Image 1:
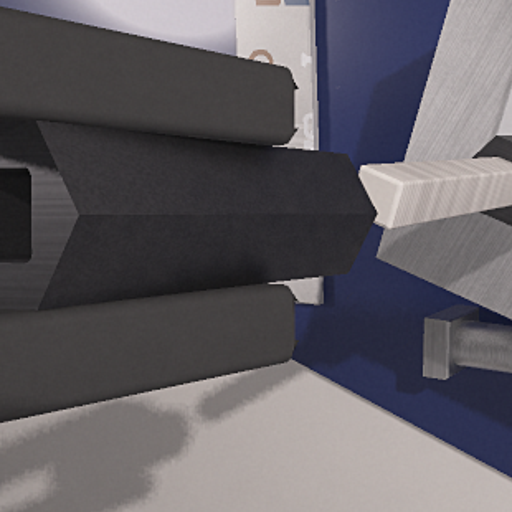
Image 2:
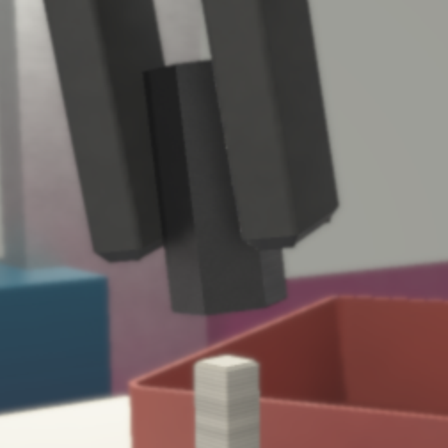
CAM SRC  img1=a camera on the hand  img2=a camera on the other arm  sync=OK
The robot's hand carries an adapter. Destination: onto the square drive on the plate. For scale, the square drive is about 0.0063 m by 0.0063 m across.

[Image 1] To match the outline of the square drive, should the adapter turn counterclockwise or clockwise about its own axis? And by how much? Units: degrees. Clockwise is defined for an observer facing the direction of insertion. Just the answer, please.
Clockwise, 22.2°

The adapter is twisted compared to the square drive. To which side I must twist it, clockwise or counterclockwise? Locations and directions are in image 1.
Clockwise

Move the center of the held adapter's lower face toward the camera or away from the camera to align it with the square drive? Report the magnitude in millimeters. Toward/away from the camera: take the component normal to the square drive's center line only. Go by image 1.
Toward, 1.3 mm

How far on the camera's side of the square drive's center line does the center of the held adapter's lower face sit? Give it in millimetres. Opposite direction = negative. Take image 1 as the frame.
-1.3

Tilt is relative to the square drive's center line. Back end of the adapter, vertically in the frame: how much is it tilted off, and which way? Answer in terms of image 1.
5.8°, up
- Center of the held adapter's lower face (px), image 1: [320, 213]
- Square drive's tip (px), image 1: [373, 197]
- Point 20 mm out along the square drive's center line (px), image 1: [237, 214]
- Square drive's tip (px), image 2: [226, 361]
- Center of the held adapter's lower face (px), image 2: [229, 306]
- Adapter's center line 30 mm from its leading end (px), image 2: [203, 76]
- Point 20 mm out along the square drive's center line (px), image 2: [223, 211]
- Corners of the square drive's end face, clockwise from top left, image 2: [197, 361], [226, 355], [254, 361], [225, 367]
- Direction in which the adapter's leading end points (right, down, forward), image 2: [0.12, 0.99, 0.11]
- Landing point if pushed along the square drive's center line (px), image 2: [230, 363]
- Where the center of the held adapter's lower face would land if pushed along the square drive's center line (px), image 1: [365, 207]

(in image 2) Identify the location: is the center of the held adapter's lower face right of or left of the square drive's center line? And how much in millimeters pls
Right, 0.6 mm

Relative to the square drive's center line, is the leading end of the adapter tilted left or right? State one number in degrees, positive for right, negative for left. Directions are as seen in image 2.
5.5

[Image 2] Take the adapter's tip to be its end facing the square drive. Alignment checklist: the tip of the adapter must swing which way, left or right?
left
